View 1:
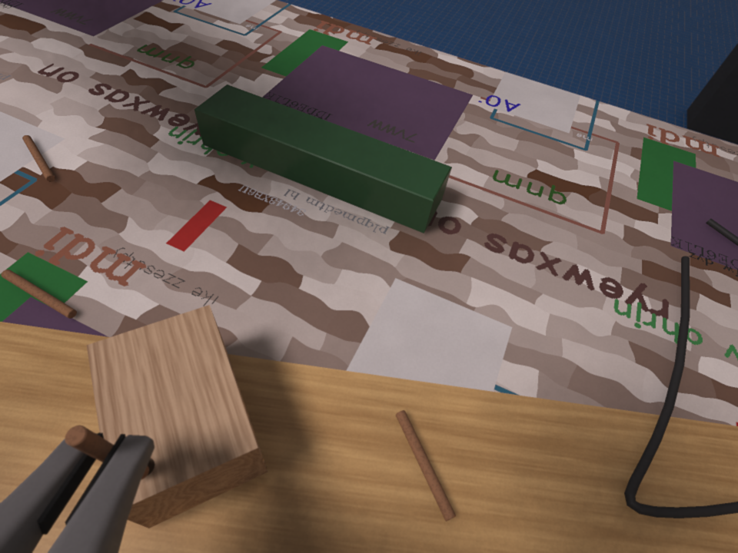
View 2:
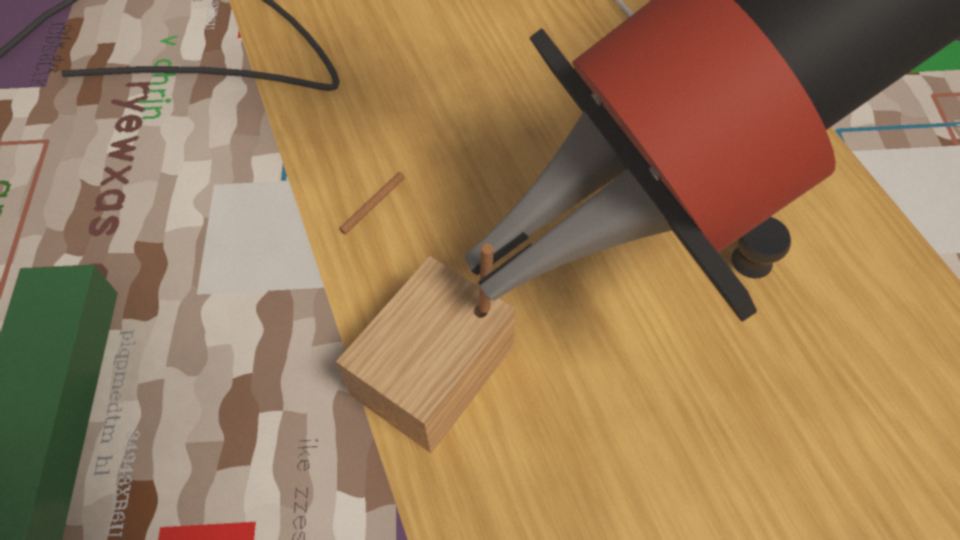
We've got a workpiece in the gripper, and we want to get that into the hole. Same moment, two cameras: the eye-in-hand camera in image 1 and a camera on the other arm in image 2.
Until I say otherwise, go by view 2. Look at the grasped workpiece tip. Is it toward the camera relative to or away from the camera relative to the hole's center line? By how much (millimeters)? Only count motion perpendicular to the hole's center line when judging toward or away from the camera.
Away, 0.7 mm
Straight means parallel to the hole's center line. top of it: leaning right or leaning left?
right
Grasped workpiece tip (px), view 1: (141, 472)
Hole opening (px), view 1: (144, 466)
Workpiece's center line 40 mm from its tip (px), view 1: (77, 435)
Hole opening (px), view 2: (480, 311)
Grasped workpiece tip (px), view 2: (484, 308)
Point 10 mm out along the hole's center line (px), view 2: (480, 298)
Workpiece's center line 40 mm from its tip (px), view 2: (487, 249)
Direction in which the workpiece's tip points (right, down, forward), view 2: [-0.01, 0.53, 0.84]
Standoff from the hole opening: 1.2 mm
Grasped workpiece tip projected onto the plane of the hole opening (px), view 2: (484, 309)
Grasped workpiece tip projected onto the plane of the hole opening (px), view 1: (142, 473)
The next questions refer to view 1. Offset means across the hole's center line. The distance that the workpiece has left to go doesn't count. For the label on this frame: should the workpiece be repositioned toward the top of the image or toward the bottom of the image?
Top
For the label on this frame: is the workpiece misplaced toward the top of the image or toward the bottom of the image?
Bottom
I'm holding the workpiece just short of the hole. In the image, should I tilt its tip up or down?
Down
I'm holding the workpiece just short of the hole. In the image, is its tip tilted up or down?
Up
